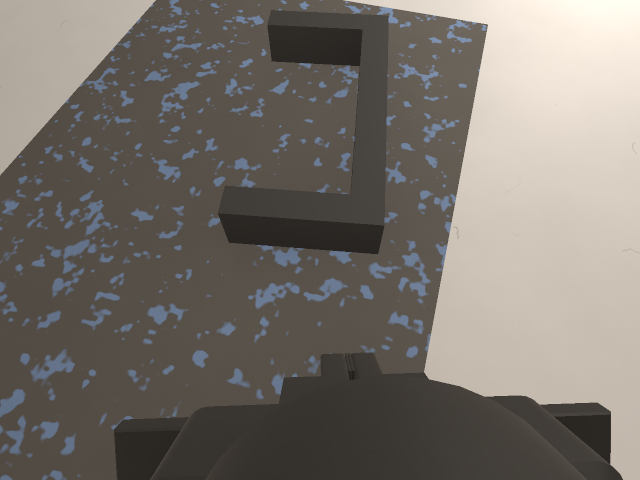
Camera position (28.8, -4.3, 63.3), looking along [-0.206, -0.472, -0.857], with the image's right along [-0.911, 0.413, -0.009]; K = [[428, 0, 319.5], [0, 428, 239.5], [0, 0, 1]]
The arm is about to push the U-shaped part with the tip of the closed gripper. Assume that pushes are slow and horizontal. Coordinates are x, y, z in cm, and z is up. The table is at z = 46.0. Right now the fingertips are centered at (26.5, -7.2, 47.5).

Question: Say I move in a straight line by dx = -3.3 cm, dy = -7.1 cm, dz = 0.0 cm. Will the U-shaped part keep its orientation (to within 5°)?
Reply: Yes.

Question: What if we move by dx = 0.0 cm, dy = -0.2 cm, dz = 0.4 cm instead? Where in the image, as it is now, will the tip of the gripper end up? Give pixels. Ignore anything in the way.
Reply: (346, 371)

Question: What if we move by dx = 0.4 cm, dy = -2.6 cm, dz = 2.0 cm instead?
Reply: (306, 302)

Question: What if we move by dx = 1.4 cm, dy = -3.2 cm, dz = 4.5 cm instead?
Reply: (264, 265)

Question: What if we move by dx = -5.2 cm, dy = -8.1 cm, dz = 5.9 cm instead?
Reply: (387, 67)
